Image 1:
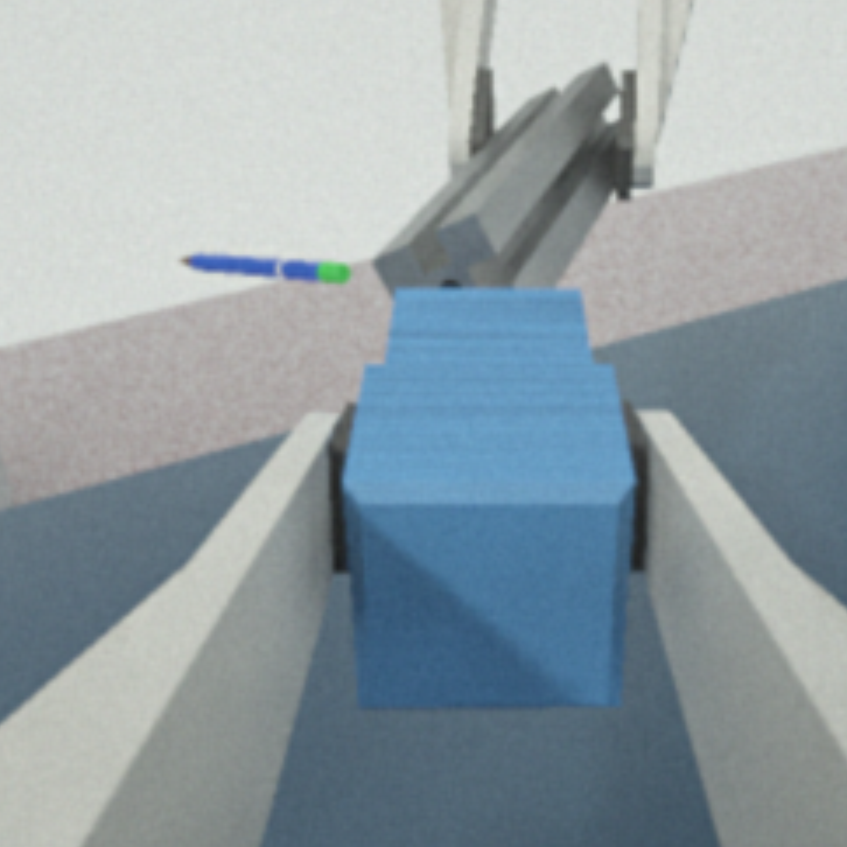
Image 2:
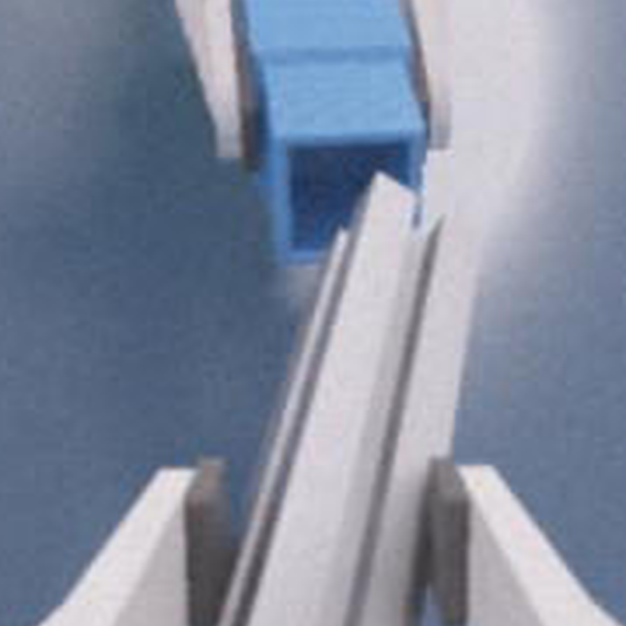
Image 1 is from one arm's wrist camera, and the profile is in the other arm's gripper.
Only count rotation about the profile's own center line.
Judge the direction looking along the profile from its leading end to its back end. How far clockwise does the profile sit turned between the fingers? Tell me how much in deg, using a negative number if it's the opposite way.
-29
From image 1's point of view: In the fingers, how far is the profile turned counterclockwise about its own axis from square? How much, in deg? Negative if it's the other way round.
29
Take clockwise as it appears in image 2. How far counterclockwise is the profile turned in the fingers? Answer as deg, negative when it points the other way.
-29
